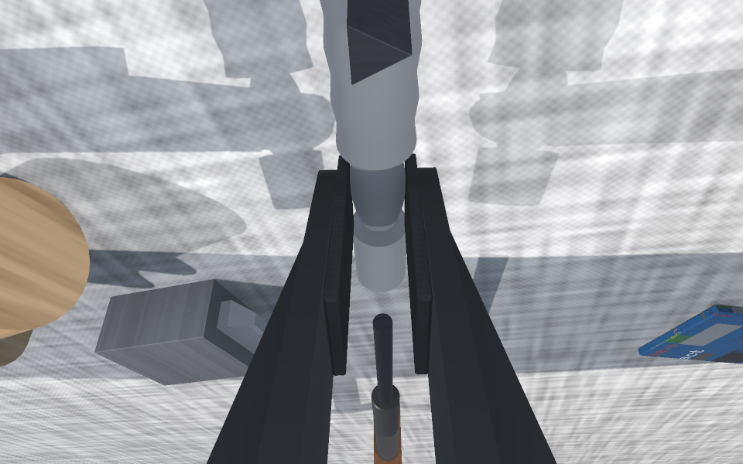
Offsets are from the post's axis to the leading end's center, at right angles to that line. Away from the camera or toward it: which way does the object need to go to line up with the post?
toward
